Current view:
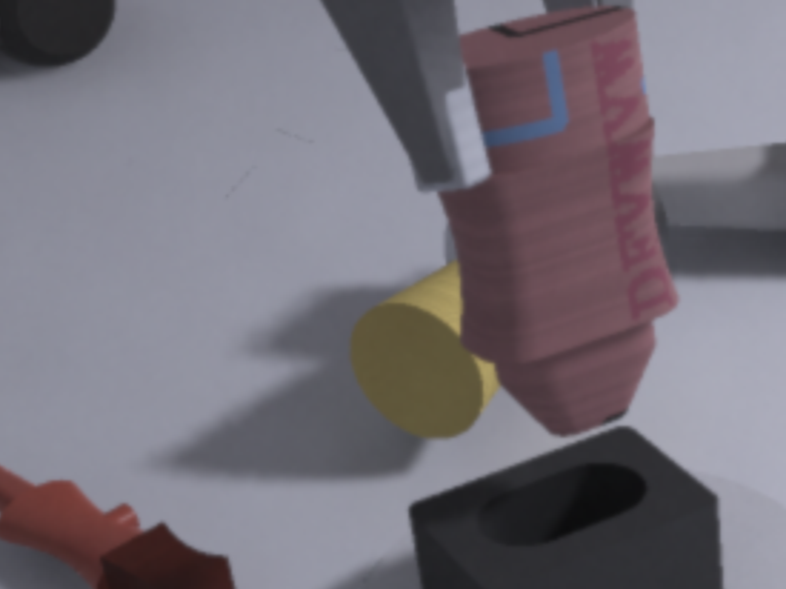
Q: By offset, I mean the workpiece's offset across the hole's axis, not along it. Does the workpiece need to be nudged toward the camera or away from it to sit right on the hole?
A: Toward it
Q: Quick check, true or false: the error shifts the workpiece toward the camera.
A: False
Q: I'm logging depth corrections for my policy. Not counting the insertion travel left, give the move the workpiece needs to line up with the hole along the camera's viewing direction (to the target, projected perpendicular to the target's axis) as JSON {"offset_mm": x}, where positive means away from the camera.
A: {"offset_mm": -2.3}
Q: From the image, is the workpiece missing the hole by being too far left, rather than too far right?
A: No
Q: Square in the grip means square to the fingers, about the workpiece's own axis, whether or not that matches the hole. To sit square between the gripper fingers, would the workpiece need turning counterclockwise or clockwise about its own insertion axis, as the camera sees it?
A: Counterclockwise
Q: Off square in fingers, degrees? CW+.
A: +31°
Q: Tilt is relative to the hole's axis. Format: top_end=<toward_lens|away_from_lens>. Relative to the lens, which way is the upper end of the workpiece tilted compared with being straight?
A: top_end=away_from_lens
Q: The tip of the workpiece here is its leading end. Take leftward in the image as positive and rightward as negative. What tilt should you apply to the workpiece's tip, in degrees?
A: 3°
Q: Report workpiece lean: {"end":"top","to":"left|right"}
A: {"end":"top","to":"left"}
